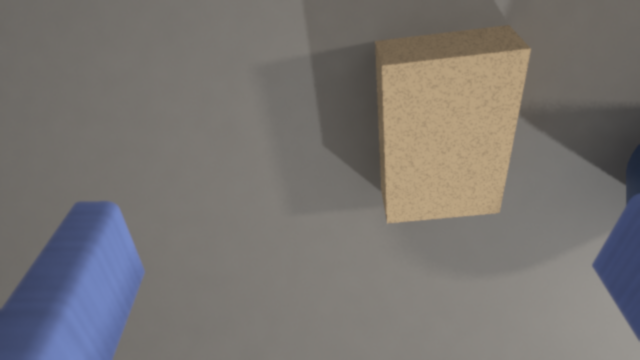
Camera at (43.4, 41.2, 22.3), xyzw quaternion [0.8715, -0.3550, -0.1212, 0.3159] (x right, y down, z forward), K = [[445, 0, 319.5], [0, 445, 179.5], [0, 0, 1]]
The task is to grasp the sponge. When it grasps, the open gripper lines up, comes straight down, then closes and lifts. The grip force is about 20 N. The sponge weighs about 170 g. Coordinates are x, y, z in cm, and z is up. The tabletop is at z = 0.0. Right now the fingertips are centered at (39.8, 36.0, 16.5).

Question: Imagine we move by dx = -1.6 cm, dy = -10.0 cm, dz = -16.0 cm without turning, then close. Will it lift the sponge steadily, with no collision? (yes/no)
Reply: yes

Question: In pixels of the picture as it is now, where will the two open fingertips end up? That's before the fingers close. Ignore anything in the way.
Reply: (354, 133) and (508, 131)

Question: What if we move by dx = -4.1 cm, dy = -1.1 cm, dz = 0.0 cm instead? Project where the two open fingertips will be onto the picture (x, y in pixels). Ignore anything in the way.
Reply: (80, 345) and (455, 339)

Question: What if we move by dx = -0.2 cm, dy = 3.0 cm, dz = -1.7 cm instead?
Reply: (11, 104) and (490, 98)

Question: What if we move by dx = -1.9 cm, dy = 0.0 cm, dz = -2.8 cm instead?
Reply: (126, 195) and (477, 190)

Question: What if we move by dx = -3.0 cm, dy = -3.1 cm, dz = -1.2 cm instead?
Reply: (188, 318) and (521, 313)

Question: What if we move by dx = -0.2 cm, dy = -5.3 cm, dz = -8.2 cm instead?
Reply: (317, 154) and (549, 150)

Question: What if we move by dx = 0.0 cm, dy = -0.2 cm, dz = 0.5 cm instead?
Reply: (134, 270) and (630, 262)
